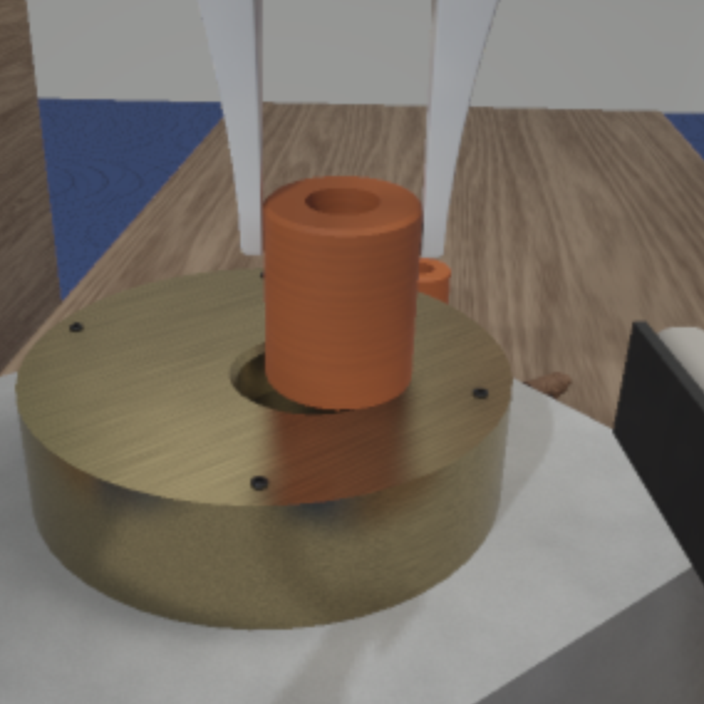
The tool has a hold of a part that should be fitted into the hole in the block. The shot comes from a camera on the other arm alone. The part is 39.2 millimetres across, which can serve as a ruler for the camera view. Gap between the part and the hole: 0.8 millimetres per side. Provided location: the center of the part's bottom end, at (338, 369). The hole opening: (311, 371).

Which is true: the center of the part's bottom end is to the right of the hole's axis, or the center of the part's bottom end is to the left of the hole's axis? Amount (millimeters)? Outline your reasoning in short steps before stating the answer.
Leading end at (338, 369), hole at (311, 371)
Gap along the axis ≈ 1.0 mm
Pushed straight in, it lands at (338, 373)
Its miss has a component of 26.6 px to the right
Scale that way ≈ 3.71 px/mm
Offset = 26.6 / 3.71 = 7.2 mm
Final answer: Right, 7.2 mm
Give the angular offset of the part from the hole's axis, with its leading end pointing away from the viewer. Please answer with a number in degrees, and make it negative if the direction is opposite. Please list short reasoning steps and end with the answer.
Leading end at (338, 369)
30 mm back along its center line: (341, 268)
If it were straight, that would be at (340, 266)
The difference has a component of 2.0 px toward the viewer
At about 1.48 px/mm, that's 2.0 / 1.48 = 1.4 mm
Its rear end leans asin(1.4 / 30) = 3° that way, so its leading end points away from the viewer
Final answer: +3
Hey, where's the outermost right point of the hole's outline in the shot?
(387, 373)
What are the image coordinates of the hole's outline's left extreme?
(236, 370)
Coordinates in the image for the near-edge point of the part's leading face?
(338, 409)
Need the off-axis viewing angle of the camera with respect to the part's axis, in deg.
59 deg
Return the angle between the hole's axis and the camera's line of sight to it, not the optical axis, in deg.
62 deg
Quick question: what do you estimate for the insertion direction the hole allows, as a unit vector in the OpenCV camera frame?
[0.01, 0.90, 0.43]
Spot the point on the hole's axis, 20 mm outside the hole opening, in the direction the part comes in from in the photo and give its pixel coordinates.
(312, 304)
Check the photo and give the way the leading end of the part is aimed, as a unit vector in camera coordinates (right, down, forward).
[0.02, 0.88, 0.47]
